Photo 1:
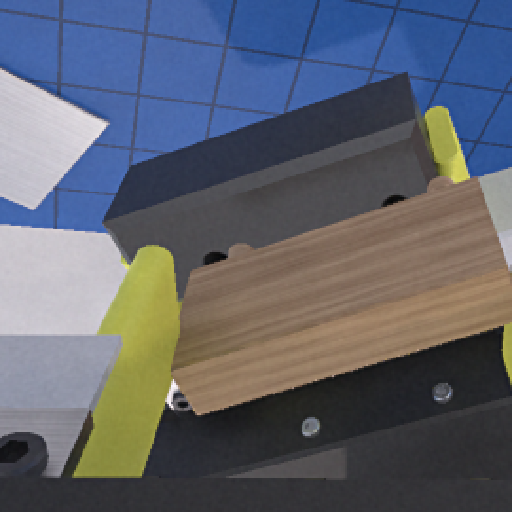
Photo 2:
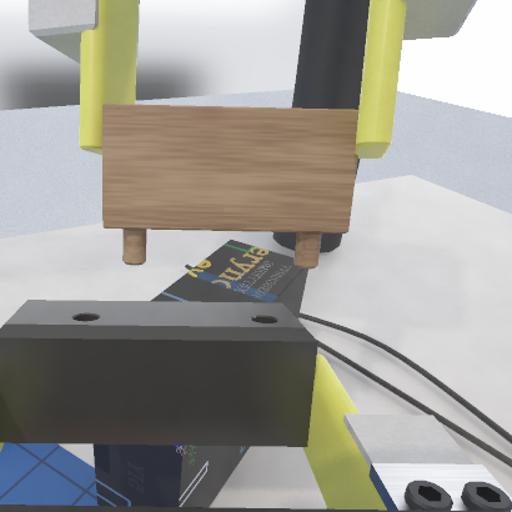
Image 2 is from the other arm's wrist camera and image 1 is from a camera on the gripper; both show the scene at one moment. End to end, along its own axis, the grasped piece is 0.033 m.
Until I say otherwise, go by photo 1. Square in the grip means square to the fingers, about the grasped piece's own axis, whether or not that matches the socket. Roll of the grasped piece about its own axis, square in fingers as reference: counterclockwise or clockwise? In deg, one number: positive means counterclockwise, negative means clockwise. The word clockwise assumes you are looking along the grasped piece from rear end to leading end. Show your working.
Across its leading end, its midline runs from (230,257) to (454,182)
Square in the fingers, that would run from (218,221) to (459,220)
So it's rolled about 21° counterclockwise
Answer: 21
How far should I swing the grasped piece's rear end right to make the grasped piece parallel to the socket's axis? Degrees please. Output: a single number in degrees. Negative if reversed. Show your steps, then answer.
Leading end at (339,221)
30 mm back along its center line: (342,332)
If it were straight, that would be at (339,331)
The difference has a component of 3.1 px right
At about 6.8 px/mm, that's 3.1 / 6.8 = 0.5 mm
Its rear end leans asin(0.5 / 30) = 1° that way, so its leading end points left
Answer: -1
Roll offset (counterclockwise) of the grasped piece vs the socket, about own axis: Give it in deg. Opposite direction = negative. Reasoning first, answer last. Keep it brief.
Across its leading end, its midline runs from (230,257) to (454,182)
Matched to the socket, that would run from (229,256) to (455,184)
So it's rolled about 1° counterclockwise
Answer: 1
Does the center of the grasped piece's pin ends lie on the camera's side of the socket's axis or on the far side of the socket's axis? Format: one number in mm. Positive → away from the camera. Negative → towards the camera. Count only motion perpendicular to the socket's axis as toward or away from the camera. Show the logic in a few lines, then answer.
Photo 1: leading end at (339,221), socket at (304,236)
Photo 2: leading end at (220,265), socket at (175,318)
Let g be the gap along the axis, d the offset away from photo 1's camera, and s the offset to the right in photo 1
s ≈ 6.5 mm
In photo 1 it looks -3.2 mm out along the axis: 0.56 g + 0.83 d - 0.03 s = -3.2
In photo 2 it looks 12.1 mm out along the axis: 0.96 g - 0.28 d - 0.1 s = 12.1
Solving: g = 10.2 mm, d = -10.5 mm
Answer: -10.5
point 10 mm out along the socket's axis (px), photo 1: (302,266)
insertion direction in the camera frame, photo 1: [-0.01, -0.50, 0.86]
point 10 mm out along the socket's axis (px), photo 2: (176,272)
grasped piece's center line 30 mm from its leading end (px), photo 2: (228,123)
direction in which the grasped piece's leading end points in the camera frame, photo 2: [-0.02, 0.96, 0.27]
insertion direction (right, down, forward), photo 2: [-0.01, 0.97, 0.26]
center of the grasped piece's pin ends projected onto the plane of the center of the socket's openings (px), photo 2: (218,309)
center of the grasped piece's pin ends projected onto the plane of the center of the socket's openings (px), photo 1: (339,192)
